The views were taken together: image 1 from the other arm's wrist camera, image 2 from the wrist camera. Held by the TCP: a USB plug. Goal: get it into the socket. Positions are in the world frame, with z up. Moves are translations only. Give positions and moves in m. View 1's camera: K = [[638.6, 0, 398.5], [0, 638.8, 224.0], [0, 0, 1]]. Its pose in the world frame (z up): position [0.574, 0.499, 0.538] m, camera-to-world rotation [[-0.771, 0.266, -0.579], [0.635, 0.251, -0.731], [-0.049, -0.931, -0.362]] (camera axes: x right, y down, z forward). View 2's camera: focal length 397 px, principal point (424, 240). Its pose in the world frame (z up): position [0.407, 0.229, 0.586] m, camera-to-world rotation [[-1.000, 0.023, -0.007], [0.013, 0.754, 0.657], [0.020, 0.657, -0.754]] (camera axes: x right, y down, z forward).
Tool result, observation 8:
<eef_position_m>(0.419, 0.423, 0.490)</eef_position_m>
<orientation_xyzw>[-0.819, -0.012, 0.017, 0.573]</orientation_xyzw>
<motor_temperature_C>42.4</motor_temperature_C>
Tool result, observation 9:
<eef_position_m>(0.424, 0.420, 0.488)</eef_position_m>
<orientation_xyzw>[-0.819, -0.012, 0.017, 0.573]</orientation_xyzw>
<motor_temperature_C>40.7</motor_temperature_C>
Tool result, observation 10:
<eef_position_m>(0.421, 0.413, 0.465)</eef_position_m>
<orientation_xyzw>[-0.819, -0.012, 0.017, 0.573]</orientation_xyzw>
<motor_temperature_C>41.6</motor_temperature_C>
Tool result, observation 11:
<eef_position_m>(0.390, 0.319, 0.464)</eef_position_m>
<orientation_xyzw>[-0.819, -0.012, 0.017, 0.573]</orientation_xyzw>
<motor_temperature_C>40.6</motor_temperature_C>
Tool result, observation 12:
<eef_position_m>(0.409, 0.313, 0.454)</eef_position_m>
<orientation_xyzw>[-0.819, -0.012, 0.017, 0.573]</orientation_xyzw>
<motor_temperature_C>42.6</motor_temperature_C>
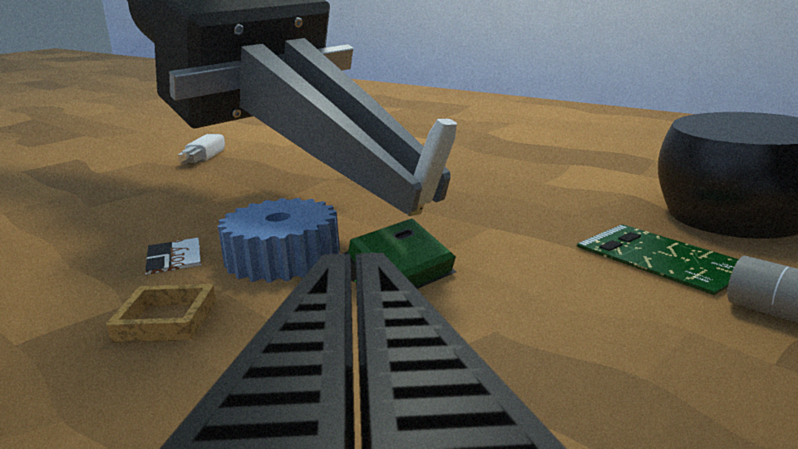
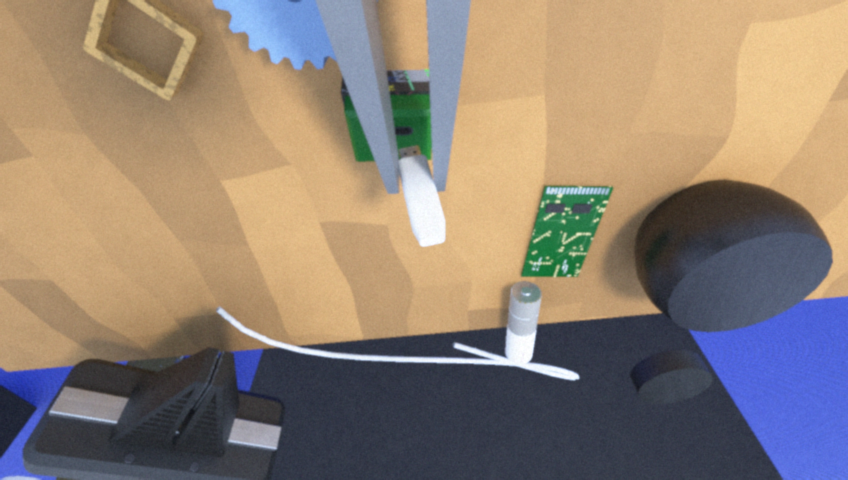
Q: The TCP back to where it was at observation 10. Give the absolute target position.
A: (0.421, 0.413, 0.465)

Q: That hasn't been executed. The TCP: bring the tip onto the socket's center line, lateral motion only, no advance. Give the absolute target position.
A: (0.412, 0.313, 0.454)

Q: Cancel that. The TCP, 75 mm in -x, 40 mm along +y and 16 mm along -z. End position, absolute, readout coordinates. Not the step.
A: (0.334, 0.353, 0.438)
